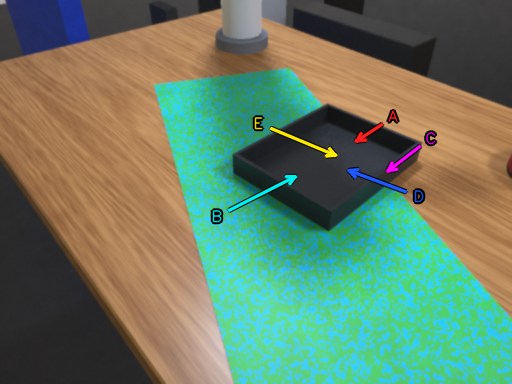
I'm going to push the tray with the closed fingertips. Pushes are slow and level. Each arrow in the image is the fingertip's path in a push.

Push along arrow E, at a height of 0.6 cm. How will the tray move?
It slides, and turns clockwise by about 15° (seen from above).
